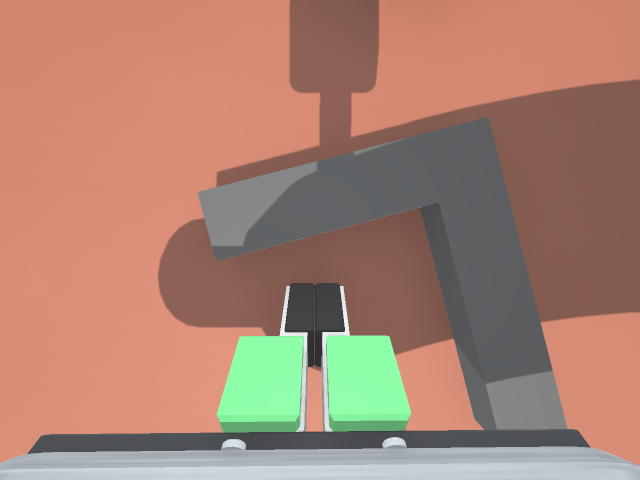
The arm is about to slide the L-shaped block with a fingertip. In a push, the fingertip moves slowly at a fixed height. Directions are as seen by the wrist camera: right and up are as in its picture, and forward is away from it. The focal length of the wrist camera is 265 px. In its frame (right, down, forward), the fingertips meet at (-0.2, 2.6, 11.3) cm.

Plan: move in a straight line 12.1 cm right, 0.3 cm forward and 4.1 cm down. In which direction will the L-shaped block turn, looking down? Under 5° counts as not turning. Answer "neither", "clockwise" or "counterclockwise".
counterclockwise

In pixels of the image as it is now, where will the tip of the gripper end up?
(592, 393)
